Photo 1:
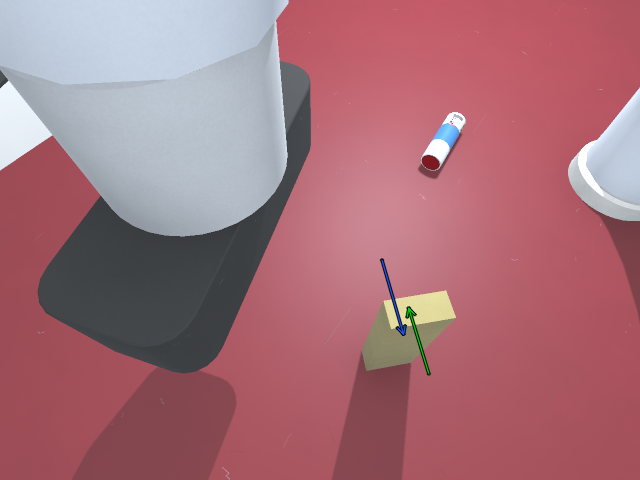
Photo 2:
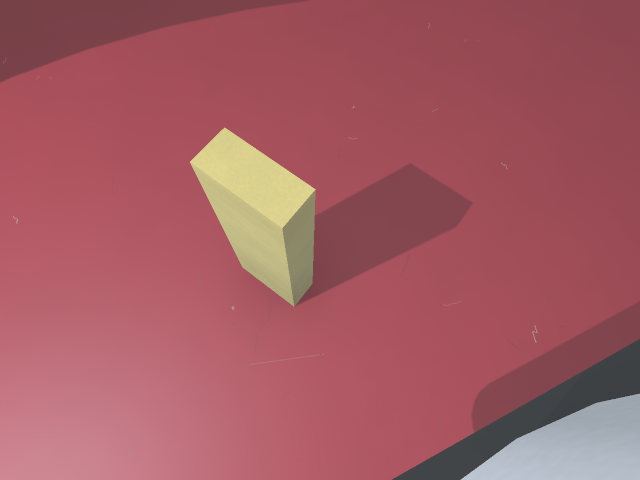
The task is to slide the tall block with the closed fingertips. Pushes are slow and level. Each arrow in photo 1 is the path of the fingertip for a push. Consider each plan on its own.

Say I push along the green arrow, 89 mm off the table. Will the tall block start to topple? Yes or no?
Yes

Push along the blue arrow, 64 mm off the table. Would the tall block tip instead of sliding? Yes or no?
Yes
